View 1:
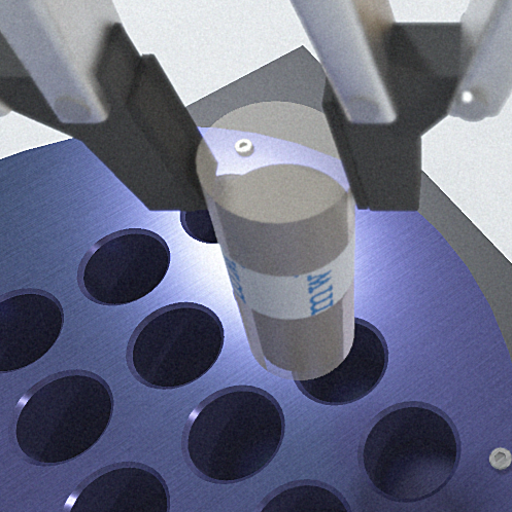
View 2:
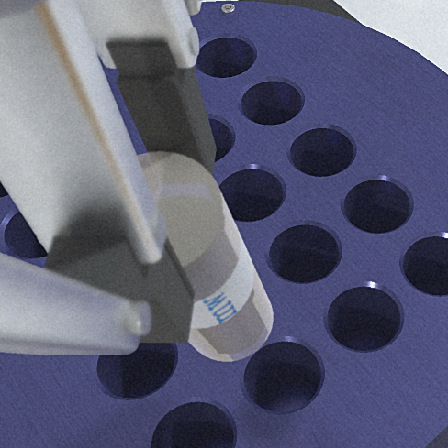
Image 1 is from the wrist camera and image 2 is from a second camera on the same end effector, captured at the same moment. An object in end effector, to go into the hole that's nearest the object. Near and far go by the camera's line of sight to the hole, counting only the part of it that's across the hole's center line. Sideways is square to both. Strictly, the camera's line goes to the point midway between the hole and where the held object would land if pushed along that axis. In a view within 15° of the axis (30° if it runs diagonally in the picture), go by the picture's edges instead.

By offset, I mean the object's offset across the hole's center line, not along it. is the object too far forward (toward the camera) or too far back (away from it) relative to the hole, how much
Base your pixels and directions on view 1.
too far forward, 9.2 mm

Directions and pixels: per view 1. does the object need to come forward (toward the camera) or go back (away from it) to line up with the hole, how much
back, 9.2 mm

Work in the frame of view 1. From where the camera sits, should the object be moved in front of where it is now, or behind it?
behind

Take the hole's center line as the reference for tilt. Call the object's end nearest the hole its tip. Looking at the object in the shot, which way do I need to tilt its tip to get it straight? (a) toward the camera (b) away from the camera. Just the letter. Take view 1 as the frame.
a

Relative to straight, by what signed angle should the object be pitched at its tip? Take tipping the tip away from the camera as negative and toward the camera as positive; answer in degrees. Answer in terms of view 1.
+6°

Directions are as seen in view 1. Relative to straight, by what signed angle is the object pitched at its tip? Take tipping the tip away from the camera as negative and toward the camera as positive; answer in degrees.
-6°

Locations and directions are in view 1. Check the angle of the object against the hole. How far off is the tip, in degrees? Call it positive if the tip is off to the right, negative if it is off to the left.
-9°

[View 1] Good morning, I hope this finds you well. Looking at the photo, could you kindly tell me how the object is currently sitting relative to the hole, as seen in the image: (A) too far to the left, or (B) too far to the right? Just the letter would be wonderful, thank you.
A

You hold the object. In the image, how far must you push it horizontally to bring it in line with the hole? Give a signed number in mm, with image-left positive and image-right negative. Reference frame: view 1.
-5.5 mm

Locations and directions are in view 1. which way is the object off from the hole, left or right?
left
